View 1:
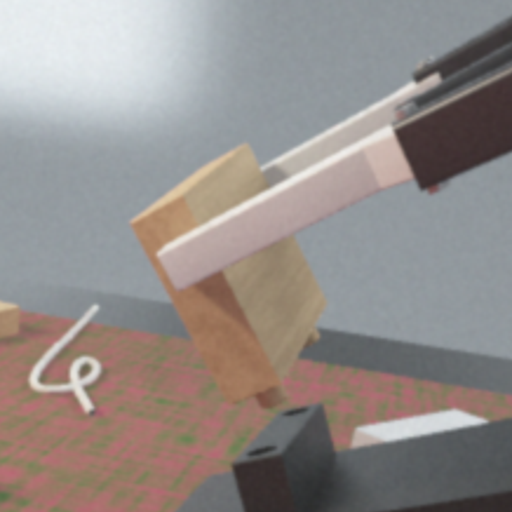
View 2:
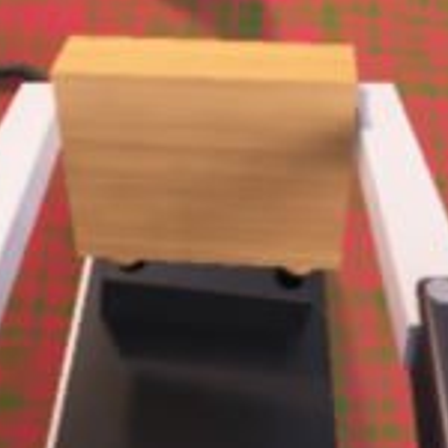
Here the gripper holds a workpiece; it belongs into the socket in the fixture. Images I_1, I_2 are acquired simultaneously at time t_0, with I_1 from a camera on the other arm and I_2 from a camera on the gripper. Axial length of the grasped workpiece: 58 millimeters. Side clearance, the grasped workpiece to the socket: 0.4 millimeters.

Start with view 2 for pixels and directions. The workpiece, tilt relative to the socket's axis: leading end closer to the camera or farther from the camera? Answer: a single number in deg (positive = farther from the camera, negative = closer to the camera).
-9
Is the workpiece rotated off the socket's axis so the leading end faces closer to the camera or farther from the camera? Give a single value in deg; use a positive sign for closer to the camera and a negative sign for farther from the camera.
+9
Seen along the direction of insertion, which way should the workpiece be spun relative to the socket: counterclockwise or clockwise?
It should be spun counterclockwise.
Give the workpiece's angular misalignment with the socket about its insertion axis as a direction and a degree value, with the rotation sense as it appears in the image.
clockwise 3 deg
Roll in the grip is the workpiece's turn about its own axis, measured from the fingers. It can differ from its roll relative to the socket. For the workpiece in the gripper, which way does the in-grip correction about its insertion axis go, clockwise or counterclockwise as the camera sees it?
counterclockwise
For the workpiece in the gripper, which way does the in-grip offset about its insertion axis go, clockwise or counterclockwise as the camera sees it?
clockwise
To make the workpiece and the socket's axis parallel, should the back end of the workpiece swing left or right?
right
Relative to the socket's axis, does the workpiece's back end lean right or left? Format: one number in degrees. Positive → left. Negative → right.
+10
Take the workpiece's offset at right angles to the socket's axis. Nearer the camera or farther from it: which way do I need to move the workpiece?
Farther from it.
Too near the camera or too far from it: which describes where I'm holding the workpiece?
Too near the camera.
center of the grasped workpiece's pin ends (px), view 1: x=292, y=371
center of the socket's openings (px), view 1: x=280, y=430
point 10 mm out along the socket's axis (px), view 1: x=271, y=396
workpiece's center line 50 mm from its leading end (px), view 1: x=207, y=207
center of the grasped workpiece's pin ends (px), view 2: x=211, y=260
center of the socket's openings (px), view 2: x=210, y=268
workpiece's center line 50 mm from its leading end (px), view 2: x=206, y=90
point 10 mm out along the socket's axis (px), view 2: x=215, y=246
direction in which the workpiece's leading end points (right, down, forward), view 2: [0.00, 0.86, 0.51]
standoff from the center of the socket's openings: 15.7 mm
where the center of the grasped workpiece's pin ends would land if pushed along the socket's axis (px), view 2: x=203, y=294
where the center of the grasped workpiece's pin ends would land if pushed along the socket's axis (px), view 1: x=306, y=425
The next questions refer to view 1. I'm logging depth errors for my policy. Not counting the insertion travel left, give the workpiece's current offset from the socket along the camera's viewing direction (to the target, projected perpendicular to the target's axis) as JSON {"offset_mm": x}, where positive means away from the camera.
{"offset_mm": -3.6}
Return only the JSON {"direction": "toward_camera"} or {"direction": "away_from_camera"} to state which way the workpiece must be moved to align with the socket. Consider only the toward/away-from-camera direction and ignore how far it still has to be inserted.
{"direction": "away_from_camera"}
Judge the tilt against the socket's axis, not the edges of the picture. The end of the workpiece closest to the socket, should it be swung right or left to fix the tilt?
It should be swung left.
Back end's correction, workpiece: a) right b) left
a
